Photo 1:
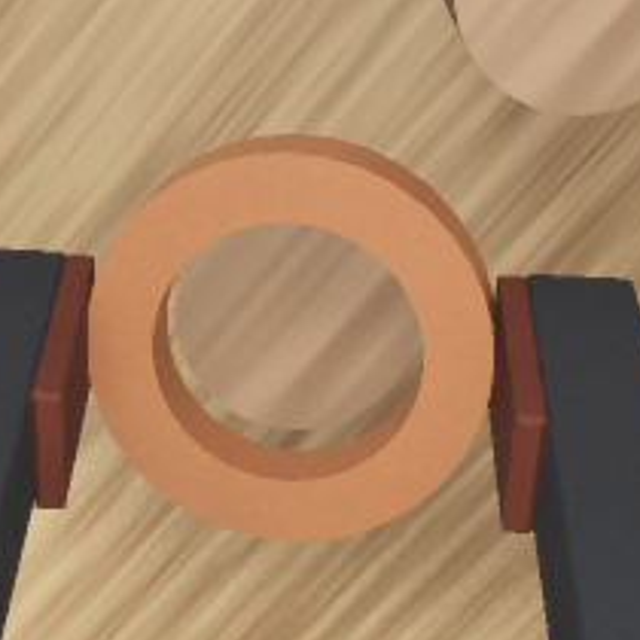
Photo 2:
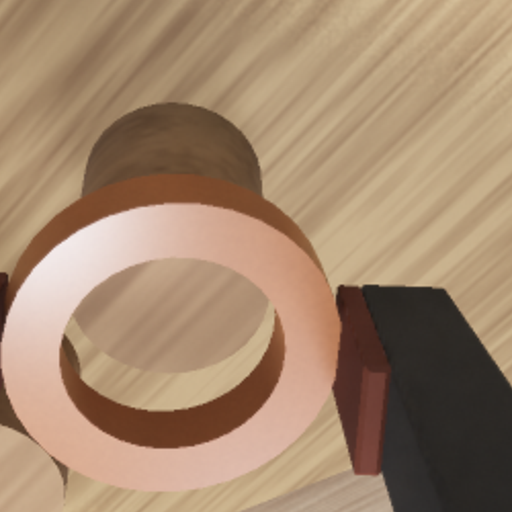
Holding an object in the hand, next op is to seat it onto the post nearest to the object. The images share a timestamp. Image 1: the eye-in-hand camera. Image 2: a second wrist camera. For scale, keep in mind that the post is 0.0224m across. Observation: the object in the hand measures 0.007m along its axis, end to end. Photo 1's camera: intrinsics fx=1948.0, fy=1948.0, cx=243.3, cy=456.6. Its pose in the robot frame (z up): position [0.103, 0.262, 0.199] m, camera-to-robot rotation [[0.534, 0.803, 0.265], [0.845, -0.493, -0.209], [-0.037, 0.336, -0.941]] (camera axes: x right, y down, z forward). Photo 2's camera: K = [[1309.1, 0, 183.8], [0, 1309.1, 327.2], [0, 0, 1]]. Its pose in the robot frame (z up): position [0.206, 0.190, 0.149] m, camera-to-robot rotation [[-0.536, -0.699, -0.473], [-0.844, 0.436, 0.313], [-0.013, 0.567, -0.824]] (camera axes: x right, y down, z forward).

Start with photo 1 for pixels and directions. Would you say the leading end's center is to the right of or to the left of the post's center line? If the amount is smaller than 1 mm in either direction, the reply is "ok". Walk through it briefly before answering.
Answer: Leading end at [296, 328], post at [297, 313]
Gap along the axis ≈ 5.6 mm
Pushed straight on, it lands at [297, 311]
Its miss has a component of 0.1 px left
Scale that way ≈ 11.0 px/mm
Offset = 0.1 / 11.0 = 0.0 mm
Final answer: ok
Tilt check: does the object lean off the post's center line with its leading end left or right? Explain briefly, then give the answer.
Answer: Leading end at [296, 328]
10 mm back along its center line: [282, 366]
If it were straight, that would be at [295, 361]
The difference has a component of 12.6 px left
At about 11.99 px/mm, that's 12.6 / 11.99 = 1.1 mm
Its back end leans asin(1.1 / 10) = 6° that way, so its leading end points right
Final answer: right
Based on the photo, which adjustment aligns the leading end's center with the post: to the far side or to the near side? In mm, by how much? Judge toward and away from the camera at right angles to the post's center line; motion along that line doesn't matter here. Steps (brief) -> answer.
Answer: Photo 1: leading end at [296, 328], post at [297, 313]
Photo 2: leading end at [167, 321], post at [168, 291]
Let g be the gap along the axis, d the offset away from photo 1's camera, and s the offset to the right in photo 1
s ≈ 0.0 mm
In photo 1 it looks 1.3 mm out along the axis: 0.27 g + 0.96 d = 1.3
In photo 2 it looks 3.2 mm out along the axis: 0.54 g - 0.84 d + 0.01 s = 3.2
Solving: g = 5.6 mm, d = -0.2 mm
Final answer: far side, 0.2 mm
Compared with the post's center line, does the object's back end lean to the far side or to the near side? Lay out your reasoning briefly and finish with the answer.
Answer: If it were straight, the object would be seen about 16° from end-on
It's seen about 20° from end-on
Its back end leans 20 - 16 = 4° to the far side, so its leading end points to the near side
Final answer: far side
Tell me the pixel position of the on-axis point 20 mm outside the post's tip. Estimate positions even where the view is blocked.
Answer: [294, 378]
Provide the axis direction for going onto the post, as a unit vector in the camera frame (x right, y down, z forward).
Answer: [0.04, -0.34, 0.94]
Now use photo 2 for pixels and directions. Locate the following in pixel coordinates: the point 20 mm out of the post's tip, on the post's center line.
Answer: [163, 403]
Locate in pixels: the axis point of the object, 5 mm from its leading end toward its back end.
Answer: [171, 346]
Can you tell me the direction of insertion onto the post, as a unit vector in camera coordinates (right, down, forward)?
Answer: [0.01, -0.57, 0.82]
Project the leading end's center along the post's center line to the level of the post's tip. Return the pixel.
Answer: [168, 293]
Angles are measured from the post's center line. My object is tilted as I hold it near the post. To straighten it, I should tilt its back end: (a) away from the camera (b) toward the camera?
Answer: a
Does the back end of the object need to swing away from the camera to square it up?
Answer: Yes
